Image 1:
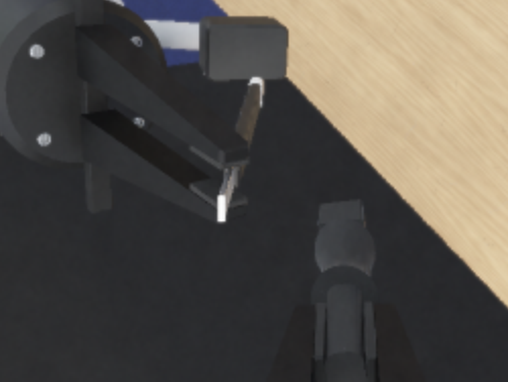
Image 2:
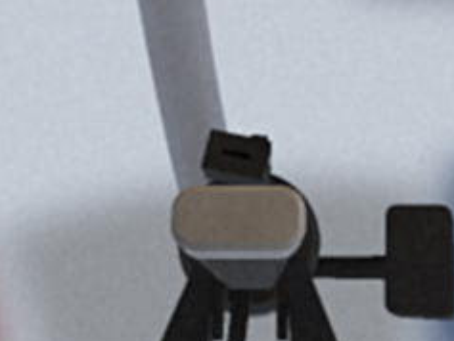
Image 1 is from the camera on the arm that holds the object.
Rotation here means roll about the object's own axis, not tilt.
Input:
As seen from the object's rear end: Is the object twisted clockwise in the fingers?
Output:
no
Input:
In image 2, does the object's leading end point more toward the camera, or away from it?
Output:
toward
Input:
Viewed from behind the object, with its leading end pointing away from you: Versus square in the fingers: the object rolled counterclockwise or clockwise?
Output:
counterclockwise
